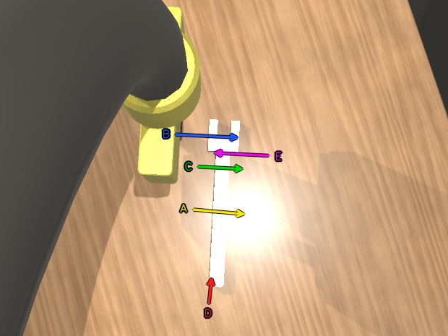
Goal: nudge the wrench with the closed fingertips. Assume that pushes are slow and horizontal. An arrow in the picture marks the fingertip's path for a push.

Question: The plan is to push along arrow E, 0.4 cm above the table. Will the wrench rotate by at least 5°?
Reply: Yes
